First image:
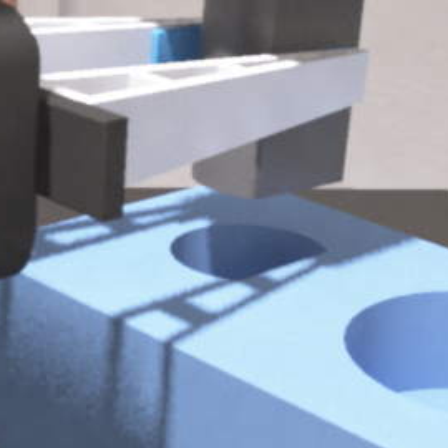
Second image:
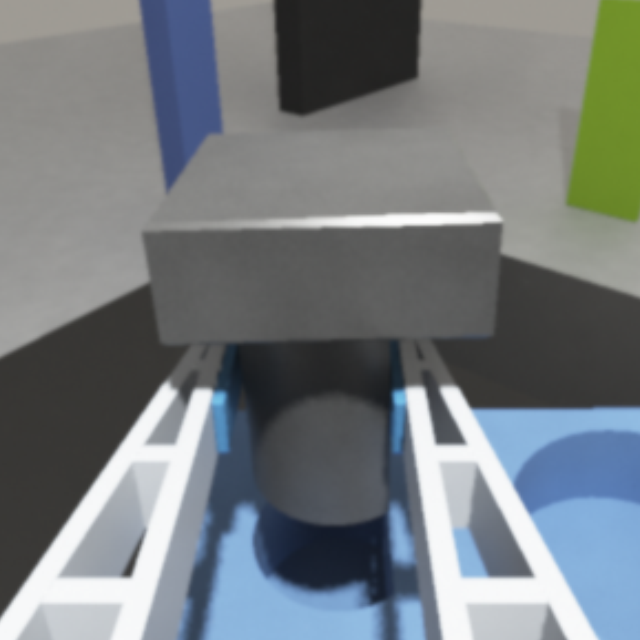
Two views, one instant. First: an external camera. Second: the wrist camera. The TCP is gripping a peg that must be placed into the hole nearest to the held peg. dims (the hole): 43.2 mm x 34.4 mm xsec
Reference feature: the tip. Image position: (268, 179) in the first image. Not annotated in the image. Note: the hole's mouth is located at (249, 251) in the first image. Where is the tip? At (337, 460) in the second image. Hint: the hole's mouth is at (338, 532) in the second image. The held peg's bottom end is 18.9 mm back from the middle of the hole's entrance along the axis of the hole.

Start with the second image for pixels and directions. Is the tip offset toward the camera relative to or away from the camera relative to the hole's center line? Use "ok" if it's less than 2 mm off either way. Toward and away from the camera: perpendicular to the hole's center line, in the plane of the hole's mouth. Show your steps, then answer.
The second image: tip at (337, 460), hole at (338, 532)
The first image: tip at (268, 179), hole at (249, 251)
Let g be the gap along the axis, d the offset away from the second image's camera, and s the offset to the right in the second image
s ≈ -0.2 mm
In the second image it looks 16.6 mm out along the axis: 0.64 g + 0.77 d = 16.6
In the first image it looks 19.3 mm out along the axis: 0.94 g + 0.27 d - 0.23 s = 19.3
Solving: g = 18.8 mm, d = 6.0 mm
Answer: away
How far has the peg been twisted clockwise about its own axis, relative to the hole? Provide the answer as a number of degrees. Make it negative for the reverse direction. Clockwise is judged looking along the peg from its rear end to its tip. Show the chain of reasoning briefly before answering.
Across its tip, its midline runs from (271, 461) to (402, 458)
Matched to the hole, that would run from (271, 461) to (402, 458)
So it's rolled about 0°
Answer: 0
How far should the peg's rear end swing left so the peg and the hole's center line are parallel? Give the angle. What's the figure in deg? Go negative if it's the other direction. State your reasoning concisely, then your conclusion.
Tip at (337, 460)
50 mm back along its center line: (329, 277)
If it were straight, that would be at (334, 283)
The difference has a component of 5.1 px left
At about 4.74 px/mm, that's 5.1 / 4.74 = 1.1 mm
Its rear end leans asin(1.1 / 50) = 1° that way, so its tip points right
Answer: -1
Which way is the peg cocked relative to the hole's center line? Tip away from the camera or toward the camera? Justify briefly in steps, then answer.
Tip at (337, 460)
50 mm back along its center line: (329, 277)
If it were straight, that would be at (334, 283)
The difference has a component of 5.7 px away from the camera
At about 2.34 px/mm, that's 5.7 / 2.34 = 2.4 mm
Its rear end leans asin(2.4 / 50) = 3° that way, so its tip points toward the camera
Answer: toward
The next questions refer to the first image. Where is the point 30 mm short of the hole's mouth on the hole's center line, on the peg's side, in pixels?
(257, 142)
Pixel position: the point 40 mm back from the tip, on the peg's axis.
(283, 24)
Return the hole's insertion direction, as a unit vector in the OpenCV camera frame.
[-0.05, 0.89, 0.46]
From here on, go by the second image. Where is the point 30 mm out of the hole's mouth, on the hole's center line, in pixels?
(337, 442)
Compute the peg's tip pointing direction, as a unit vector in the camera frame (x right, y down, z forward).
[0.03, 0.90, 0.44]
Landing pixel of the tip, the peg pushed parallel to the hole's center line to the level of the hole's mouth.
(337, 514)
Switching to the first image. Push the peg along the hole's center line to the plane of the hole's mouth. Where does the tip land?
(263, 246)
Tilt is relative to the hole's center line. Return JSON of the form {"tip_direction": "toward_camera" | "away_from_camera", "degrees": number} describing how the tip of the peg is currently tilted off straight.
{"tip_direction": "toward_camera", "degrees": 3}
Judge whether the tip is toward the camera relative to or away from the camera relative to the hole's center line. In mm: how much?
away, 4.5 mm
